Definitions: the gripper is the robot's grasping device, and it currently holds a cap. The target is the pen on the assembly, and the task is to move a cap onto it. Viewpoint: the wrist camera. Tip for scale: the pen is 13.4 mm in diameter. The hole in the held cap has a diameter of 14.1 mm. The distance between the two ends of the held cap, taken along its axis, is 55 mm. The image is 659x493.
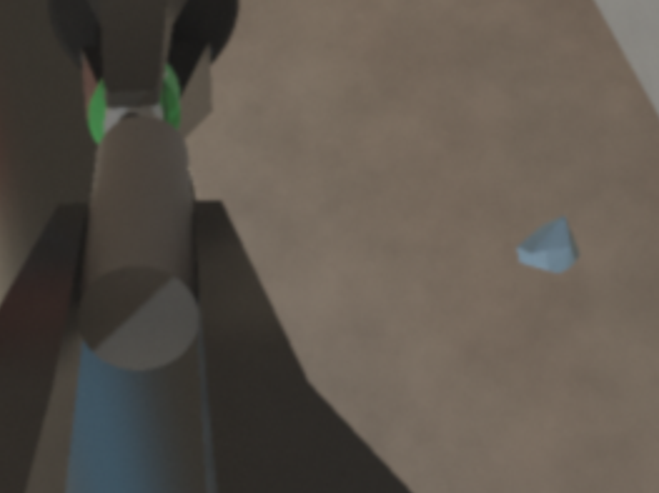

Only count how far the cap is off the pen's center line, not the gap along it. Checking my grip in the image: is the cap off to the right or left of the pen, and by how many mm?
Right, 3.4 mm
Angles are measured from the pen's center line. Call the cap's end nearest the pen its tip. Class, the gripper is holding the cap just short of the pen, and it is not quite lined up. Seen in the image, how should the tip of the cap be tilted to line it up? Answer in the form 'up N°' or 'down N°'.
down 14°
